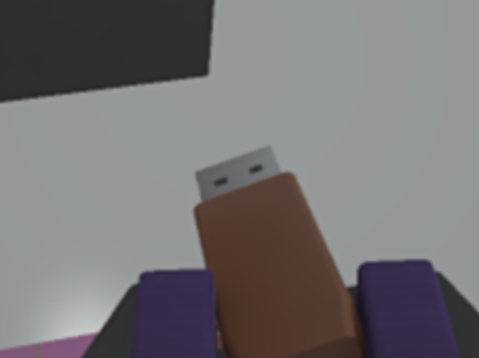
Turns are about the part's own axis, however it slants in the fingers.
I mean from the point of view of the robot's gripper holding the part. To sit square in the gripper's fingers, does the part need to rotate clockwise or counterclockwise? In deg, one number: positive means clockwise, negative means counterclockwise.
15.5
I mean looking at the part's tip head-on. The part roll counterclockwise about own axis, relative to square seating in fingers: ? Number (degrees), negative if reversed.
-15.5
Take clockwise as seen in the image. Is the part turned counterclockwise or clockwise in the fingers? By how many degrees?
Counterclockwise, 15.5 deg
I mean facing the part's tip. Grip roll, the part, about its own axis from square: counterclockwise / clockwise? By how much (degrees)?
Clockwise, 15.5 deg
